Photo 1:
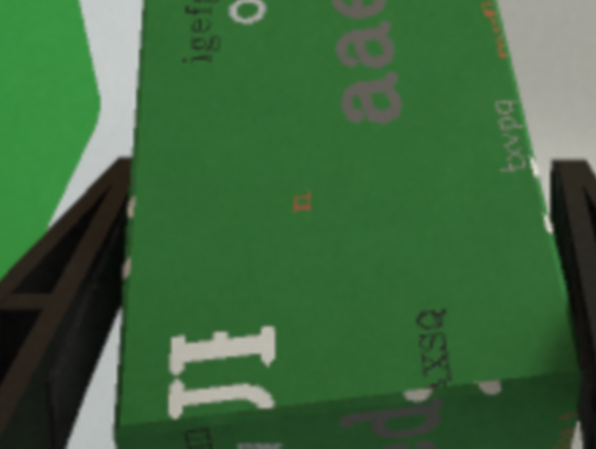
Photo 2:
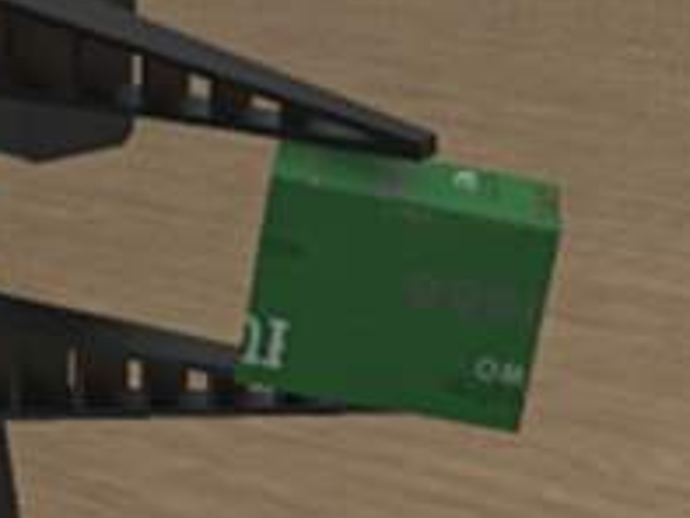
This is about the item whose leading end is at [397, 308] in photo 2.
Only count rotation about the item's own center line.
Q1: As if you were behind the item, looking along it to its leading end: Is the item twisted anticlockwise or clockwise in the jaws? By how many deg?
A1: 8 deg anticlockwise

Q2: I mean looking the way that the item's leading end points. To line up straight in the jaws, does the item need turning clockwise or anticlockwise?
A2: clockwise

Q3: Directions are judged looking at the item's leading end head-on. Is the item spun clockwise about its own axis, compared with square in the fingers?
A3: yes

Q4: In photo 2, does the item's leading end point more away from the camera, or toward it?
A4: toward

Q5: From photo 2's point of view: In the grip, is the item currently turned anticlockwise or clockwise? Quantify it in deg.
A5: 8 deg clockwise
